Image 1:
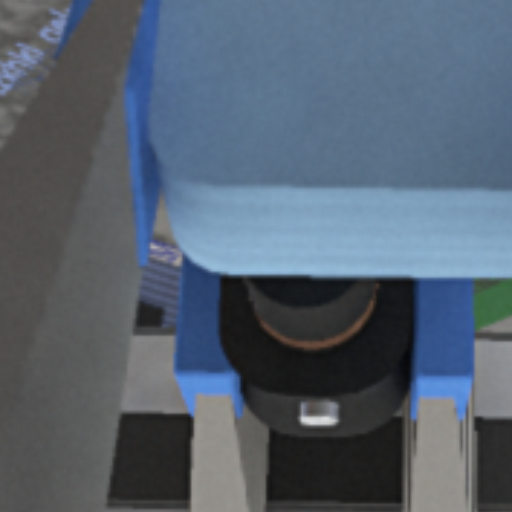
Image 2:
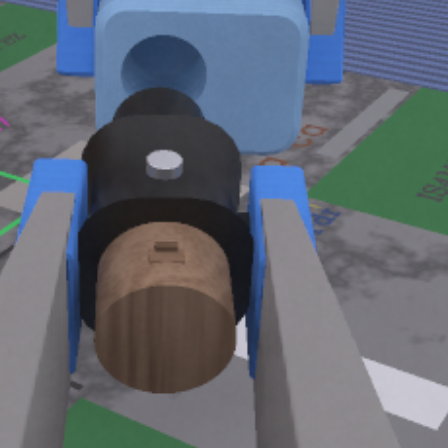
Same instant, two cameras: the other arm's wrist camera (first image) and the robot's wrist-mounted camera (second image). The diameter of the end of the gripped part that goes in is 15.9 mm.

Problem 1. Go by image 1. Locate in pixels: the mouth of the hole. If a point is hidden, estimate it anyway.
[303, 151]
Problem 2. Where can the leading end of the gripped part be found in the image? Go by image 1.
[305, 245]
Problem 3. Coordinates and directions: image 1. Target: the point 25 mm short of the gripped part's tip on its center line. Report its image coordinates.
[318, 309]
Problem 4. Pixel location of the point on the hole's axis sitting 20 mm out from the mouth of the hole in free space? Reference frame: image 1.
[308, 227]
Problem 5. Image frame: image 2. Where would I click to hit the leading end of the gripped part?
[158, 126]
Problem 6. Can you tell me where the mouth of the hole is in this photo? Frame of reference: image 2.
[163, 75]
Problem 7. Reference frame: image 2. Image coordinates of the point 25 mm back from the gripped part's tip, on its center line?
[161, 210]
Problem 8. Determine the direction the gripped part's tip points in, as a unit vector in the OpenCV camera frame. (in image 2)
[-0.04, -0.54, 0.84]
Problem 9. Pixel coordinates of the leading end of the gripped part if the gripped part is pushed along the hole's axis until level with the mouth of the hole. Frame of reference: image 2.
[161, 71]
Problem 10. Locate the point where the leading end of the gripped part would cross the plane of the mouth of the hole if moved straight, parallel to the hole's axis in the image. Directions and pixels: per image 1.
[299, 158]
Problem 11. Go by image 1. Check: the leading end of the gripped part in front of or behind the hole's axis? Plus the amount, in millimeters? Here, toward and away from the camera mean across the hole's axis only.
0.8 mm in front
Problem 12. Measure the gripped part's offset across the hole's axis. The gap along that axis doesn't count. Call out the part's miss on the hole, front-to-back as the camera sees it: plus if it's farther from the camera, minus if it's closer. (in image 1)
-0.8 mm
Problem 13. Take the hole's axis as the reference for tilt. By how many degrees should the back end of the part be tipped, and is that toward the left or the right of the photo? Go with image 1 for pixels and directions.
3°, toward the left.
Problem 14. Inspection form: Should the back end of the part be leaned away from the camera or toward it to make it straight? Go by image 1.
The back end should be leaned 3° toward the camera.
